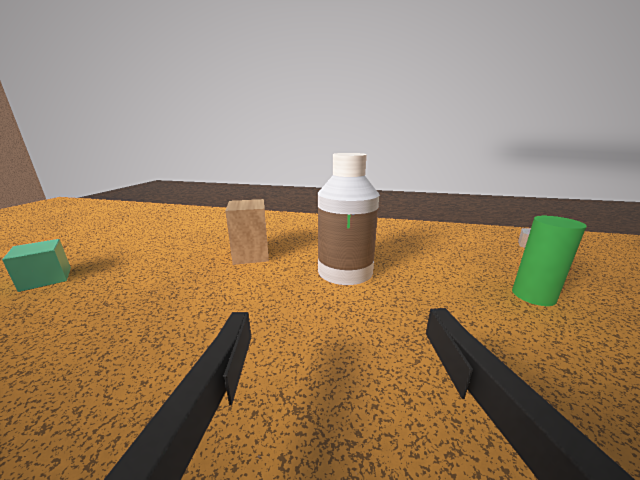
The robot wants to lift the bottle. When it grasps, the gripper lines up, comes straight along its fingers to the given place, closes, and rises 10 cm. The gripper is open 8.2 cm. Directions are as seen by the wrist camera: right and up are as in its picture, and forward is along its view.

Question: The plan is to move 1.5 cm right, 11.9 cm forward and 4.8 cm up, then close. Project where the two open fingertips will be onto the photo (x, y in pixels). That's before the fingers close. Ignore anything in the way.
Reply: (300, 229) and (391, 228)

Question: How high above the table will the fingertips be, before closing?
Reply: 4.7 cm

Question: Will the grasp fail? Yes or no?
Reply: No
